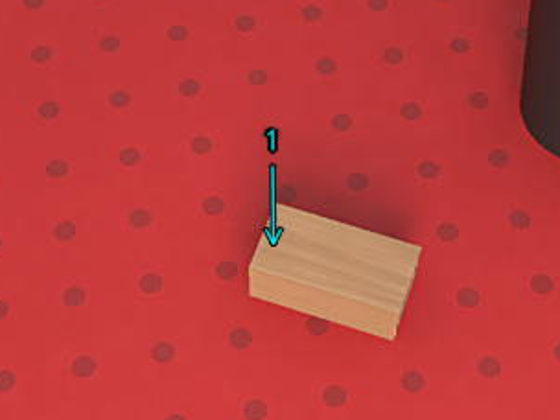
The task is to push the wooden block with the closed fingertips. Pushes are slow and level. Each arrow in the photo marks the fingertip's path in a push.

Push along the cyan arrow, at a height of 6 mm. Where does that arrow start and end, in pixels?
From (272, 165) to (273, 243)

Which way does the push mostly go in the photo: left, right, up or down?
down

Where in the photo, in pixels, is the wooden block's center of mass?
(334, 271)

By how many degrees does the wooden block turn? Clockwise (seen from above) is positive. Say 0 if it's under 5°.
-30
